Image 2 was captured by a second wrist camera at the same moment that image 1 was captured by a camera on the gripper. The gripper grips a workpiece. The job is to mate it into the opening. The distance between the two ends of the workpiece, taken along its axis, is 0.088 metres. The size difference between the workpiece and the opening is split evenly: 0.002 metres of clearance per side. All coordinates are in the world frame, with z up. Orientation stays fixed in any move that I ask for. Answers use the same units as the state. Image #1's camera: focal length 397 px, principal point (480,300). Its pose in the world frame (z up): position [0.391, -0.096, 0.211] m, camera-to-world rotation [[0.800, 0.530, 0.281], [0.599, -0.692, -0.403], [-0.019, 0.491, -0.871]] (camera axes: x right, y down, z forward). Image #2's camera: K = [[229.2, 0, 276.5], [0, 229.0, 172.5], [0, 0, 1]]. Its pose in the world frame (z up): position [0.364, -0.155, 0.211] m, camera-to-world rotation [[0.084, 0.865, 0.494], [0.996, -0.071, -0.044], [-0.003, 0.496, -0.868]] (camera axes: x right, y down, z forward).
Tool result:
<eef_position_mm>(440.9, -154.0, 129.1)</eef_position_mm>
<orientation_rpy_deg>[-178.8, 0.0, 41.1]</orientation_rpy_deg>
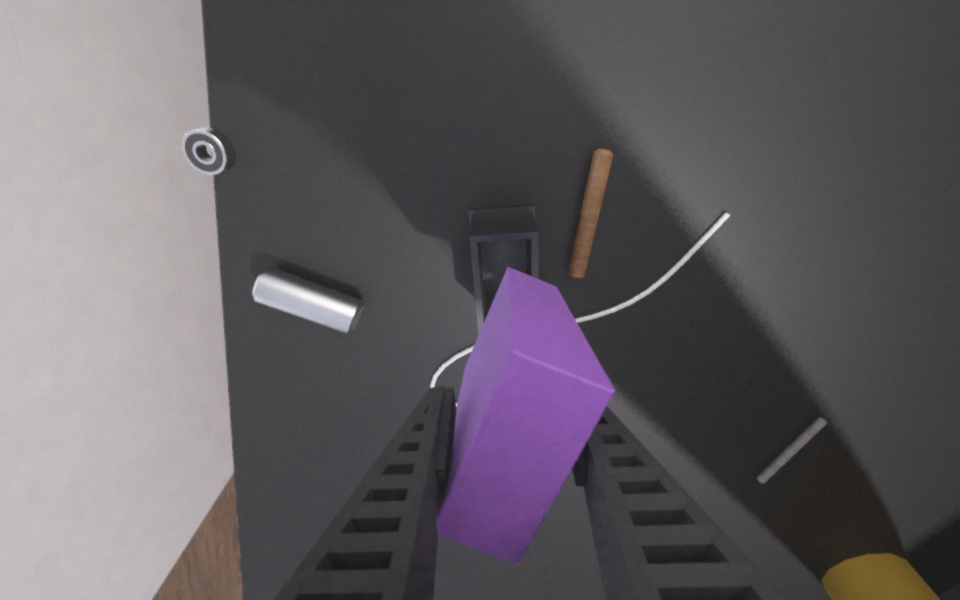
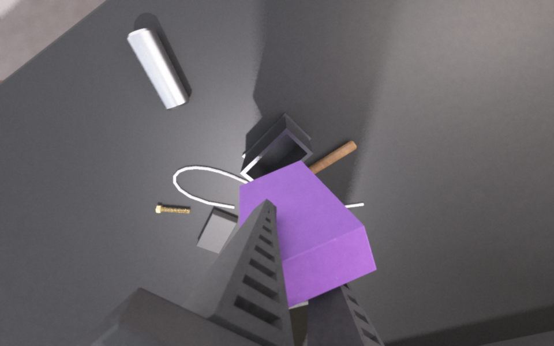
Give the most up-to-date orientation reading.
[-178.8, 0.0, 41.1]
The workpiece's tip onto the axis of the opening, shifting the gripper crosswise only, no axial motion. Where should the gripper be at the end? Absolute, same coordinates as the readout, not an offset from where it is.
(440.9, -154.0, 129.1)
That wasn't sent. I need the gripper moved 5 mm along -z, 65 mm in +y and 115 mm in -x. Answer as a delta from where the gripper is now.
(-115.0, 65.0, -5.0)
